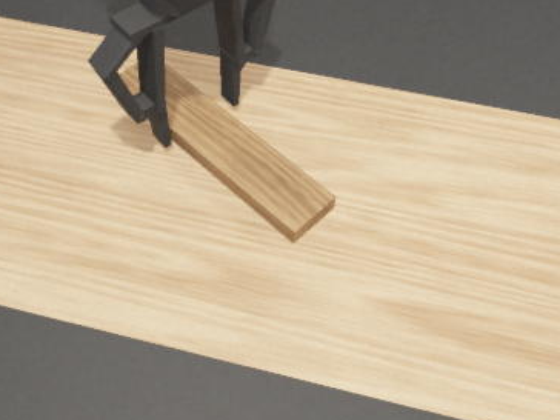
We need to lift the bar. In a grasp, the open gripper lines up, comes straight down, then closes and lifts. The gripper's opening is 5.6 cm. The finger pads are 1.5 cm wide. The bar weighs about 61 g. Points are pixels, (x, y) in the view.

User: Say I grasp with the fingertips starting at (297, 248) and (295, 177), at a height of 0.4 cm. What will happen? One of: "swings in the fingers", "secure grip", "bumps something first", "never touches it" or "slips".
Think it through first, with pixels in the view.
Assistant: Way in: a finger hits the bar at (284, 168).
Answer: bumps something first
